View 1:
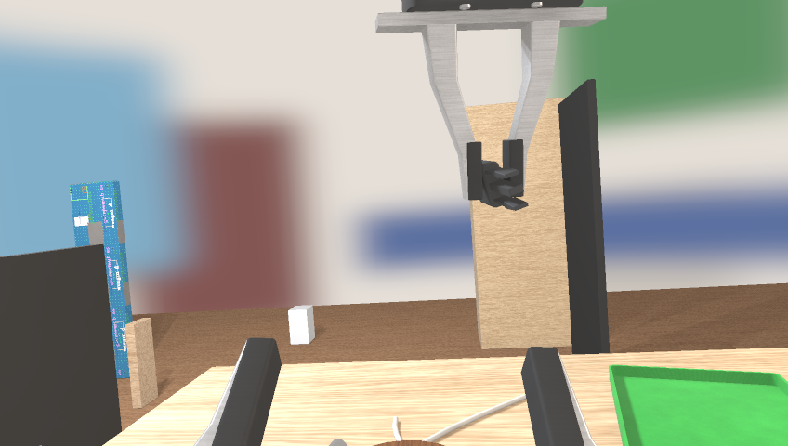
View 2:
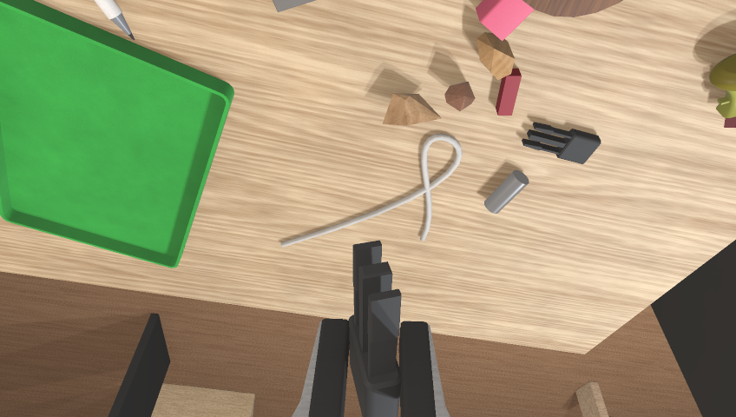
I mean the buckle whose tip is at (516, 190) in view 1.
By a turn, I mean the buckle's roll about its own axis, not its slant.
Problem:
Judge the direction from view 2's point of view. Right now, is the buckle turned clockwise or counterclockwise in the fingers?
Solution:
Counterclockwise
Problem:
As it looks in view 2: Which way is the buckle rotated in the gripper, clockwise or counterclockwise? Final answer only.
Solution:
Counterclockwise
